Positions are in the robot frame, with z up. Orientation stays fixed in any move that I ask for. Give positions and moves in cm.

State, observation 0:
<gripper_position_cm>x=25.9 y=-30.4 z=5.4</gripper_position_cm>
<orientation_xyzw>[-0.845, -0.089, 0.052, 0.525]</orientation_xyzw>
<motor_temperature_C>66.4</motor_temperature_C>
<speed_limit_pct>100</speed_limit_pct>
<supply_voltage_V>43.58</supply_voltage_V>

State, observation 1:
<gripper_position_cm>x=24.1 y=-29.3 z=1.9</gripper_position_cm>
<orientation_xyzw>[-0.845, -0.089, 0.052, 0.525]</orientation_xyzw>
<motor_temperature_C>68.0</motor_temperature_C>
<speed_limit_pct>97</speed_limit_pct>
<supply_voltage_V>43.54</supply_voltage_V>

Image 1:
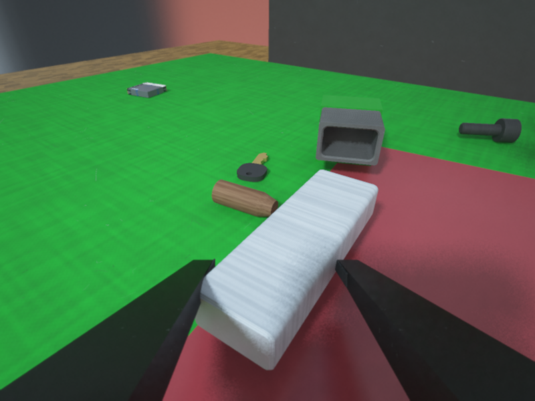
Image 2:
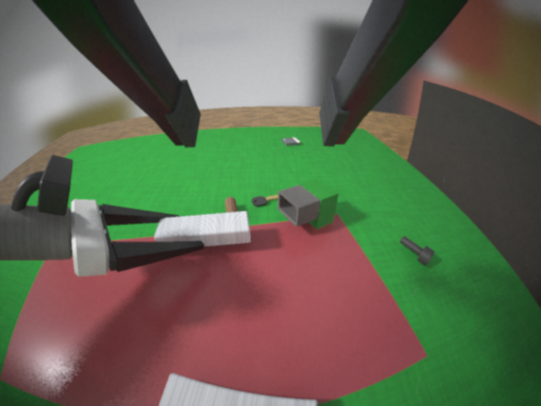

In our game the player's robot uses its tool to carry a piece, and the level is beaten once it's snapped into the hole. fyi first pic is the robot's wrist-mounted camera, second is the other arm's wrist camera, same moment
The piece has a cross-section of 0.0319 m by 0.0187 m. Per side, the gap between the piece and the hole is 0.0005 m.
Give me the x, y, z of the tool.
x=24.1 y=-29.3 z=1.9

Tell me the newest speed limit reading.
97%
